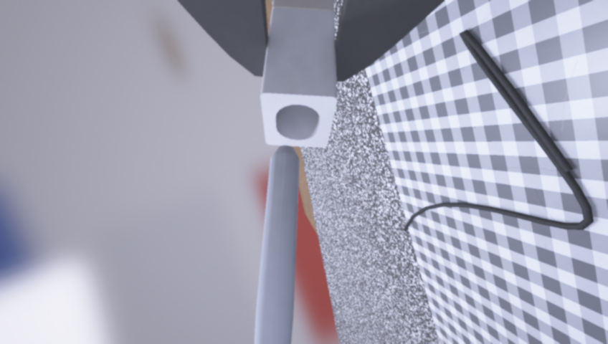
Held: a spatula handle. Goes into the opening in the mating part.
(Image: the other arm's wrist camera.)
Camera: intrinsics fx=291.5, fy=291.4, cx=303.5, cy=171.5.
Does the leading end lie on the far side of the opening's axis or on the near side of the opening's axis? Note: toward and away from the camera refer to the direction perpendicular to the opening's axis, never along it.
Far side
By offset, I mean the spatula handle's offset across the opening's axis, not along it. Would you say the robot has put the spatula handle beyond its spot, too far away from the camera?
Yes
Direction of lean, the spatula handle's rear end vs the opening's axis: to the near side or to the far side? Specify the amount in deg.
0°
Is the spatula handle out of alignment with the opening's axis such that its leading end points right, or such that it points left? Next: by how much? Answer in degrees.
0°
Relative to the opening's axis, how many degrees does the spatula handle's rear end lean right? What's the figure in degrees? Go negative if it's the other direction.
0
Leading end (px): (285, 152)
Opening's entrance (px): (297, 123)
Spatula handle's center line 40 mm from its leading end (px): (276, 297)
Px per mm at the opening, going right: 3.3
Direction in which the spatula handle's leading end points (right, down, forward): [0.03, -0.88, 0.47]
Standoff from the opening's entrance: 8.0 mm
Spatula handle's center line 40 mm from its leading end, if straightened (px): (275, 297)
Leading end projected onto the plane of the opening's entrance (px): (287, 130)
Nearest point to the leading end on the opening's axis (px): (296, 146)
